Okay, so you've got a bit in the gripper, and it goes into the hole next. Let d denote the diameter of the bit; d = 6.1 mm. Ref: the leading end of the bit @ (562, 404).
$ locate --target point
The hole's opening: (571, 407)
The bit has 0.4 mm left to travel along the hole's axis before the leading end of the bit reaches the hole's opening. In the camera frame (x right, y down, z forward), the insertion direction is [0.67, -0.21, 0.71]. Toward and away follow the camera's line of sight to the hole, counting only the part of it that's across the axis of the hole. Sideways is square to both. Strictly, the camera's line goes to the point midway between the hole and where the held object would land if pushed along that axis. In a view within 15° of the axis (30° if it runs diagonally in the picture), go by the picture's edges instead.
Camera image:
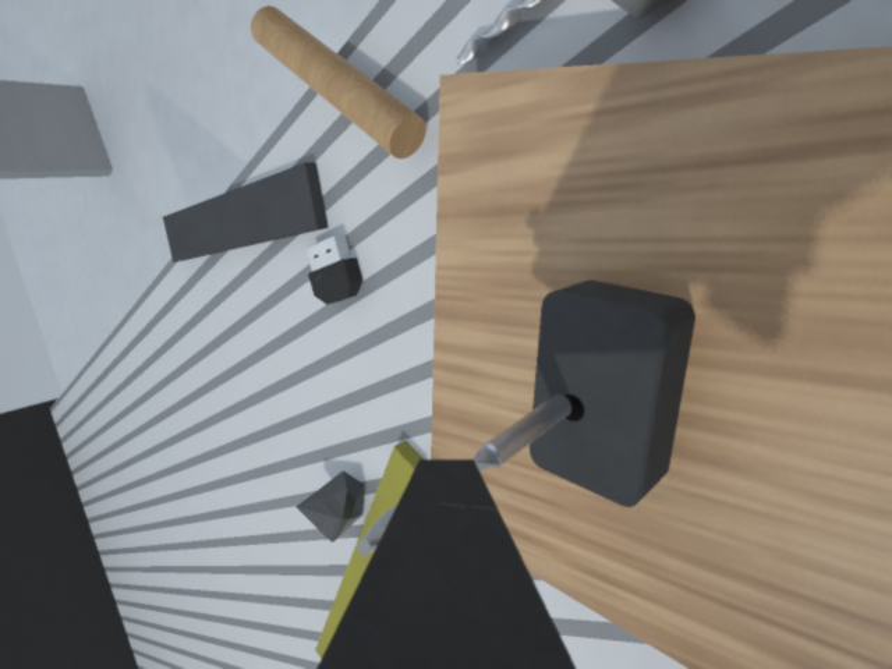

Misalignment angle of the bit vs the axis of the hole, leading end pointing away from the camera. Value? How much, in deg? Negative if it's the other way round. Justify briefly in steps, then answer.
If it were straight, the bit would be seen about 37° from end-on
It's seen about 44° from end-on
Its back end leans 44 - 37 = 7° further from the camera, so its leading end points nearer to the camera
So: -7
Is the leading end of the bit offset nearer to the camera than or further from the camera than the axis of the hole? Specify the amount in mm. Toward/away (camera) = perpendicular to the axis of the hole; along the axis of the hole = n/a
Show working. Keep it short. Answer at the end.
Leading end at (562, 404), hole at (571, 407)
Gap along the axis ≈ 0.4 mm
Pushed straight in, it lands at (563, 403)
Its miss has a component of 4.5 px further from the camera
Scale that way ≈ 3.07 px/mm
Offset = 4.5 / 3.07 = 1.5 mm
So: further, 1.5 mm
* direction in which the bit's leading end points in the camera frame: [0.69, -0.31, 0.65]
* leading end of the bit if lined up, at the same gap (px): (570, 408)
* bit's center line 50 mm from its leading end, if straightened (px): (431, 483)
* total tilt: 7 degrees
